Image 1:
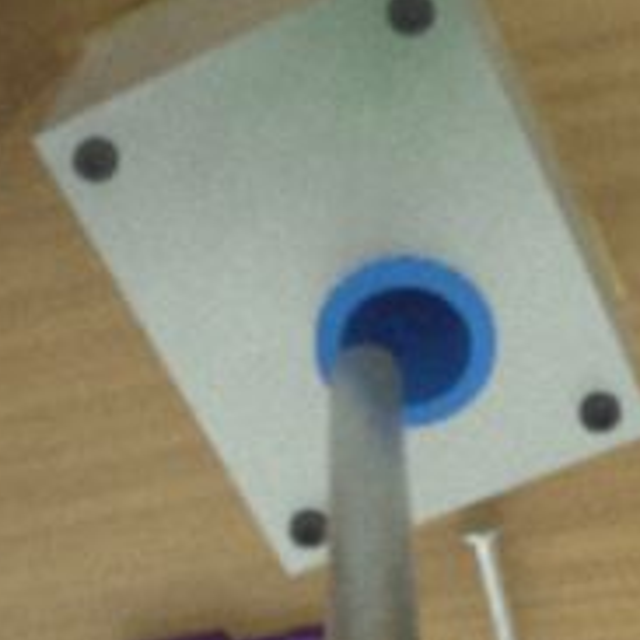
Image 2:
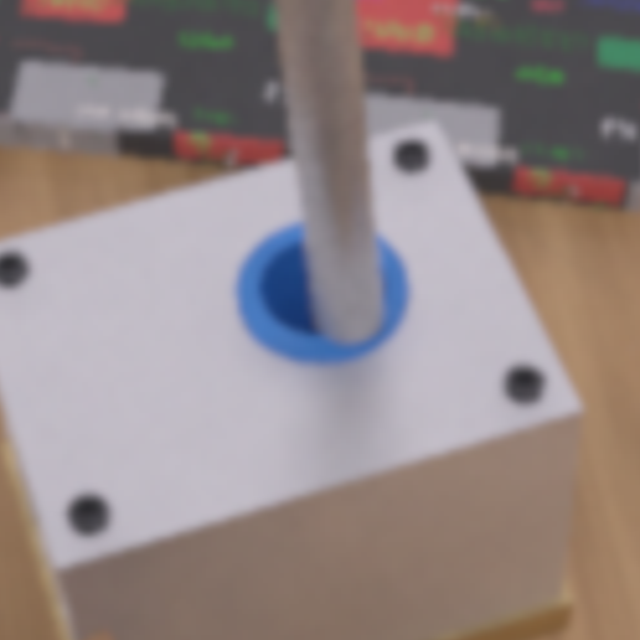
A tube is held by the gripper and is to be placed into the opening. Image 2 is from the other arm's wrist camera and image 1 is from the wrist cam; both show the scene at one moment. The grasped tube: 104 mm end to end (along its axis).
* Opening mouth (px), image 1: [405, 347]
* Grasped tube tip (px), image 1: [364, 378]
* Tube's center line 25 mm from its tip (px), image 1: [367, 468]
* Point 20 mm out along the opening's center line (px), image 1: [406, 423]
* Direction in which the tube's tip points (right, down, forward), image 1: [0.00, -0.57, 0.82]
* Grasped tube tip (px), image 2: [349, 316]
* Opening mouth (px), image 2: [322, 285]
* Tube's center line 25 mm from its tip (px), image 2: [334, 177]
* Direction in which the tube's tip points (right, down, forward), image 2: [0.08, 0.59, 0.80]
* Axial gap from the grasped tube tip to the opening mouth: 0.4 mm
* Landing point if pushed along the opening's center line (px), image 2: [349, 318]
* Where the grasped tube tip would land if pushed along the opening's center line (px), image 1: [364, 376]
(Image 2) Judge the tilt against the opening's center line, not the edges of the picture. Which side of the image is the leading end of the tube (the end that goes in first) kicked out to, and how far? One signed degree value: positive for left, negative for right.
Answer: -2°
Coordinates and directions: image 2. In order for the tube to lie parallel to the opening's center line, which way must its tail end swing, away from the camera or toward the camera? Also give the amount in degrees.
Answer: 2° toward
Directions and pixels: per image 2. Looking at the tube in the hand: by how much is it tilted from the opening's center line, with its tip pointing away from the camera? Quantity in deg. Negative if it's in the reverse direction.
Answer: -2
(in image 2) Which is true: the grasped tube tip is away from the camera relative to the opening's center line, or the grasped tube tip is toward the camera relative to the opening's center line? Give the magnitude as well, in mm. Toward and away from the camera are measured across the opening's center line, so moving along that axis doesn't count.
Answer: 5.4 mm toward
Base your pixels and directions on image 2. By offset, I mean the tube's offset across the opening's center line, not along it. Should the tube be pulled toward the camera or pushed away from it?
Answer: pushed
